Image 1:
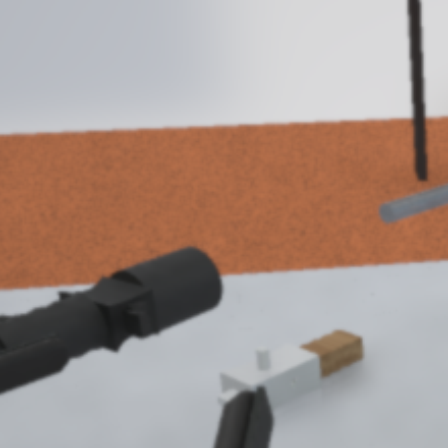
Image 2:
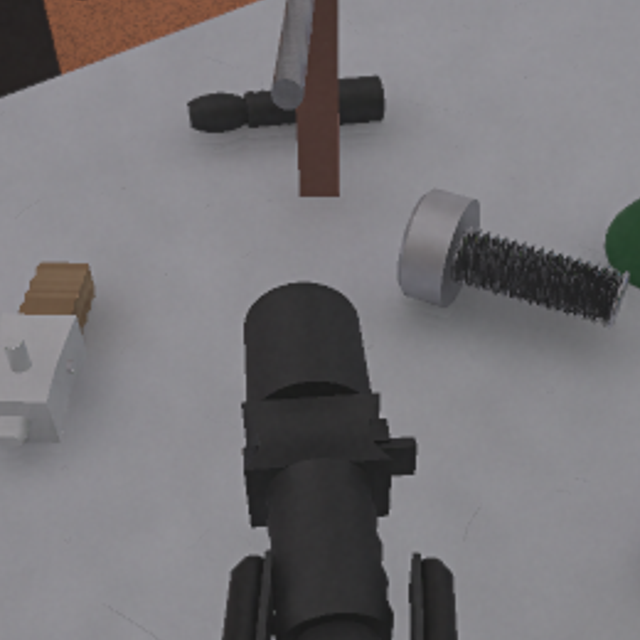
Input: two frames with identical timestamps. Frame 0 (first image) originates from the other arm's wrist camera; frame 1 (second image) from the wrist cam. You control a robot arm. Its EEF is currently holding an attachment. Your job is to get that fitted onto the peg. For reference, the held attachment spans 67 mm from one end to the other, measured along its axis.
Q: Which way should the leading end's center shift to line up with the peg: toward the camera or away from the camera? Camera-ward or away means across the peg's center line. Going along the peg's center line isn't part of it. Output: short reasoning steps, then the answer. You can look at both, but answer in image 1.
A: Image 1: leading end at (199, 278), peg at (386, 213)
Image 2: leading end at (301, 327), peg at (287, 94)
Let g be the gap along the axis, d the offset away from image 1's camera, and s the offset downward in image 1
s ≈ 1.1 mm
In image 1 it looks 45.1 mm out along the axis: 0.74 g + 0.67 d = 45.1
In image 2 it looks 6.2 mm across the axis (right is positive): -0.85 d + 0.53 s = 6.2
Solving: g = 66.9 mm, d = -6.6 mm
Final answer: Away

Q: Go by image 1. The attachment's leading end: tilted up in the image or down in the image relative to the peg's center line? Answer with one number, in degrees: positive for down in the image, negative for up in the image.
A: -3

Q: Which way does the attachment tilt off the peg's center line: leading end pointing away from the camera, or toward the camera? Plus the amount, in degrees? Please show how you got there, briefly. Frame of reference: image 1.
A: Leading end at (199, 278)
30 mm back along its center line: (82, 323)
If it were straight, that would be at (71, 319)
The difference has a component of 7.3 px toward the camera
At about 2.07 px/mm, that's 7.3 / 2.07 = 3.5 mm
Its back end leans asin(3.5 / 30) = 7° that way, so its leading end points away from the camera
Final answer: Away, 7 degrees
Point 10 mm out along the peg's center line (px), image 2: (283, 121)
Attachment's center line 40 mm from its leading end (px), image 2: (328, 576)
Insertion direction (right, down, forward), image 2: [-0.01, -0.74, 0.67]
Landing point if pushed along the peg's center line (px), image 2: (322, 88)
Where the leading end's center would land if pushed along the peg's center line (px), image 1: (402, 212)
